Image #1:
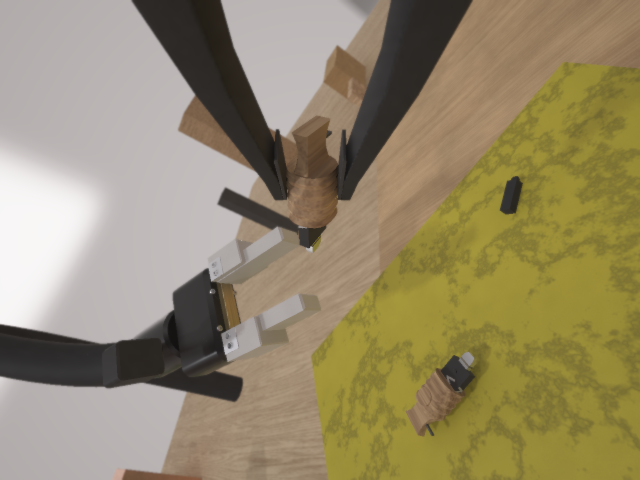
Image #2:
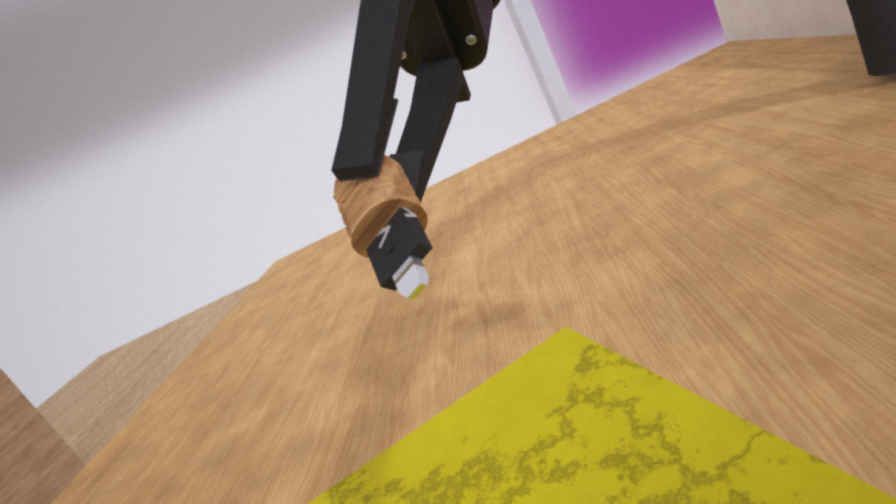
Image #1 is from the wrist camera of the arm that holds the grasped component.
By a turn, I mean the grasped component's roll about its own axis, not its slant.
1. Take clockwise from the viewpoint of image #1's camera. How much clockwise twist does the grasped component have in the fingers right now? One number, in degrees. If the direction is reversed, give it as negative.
+29.2

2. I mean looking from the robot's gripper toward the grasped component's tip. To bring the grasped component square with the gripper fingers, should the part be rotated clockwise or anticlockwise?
Anticlockwise
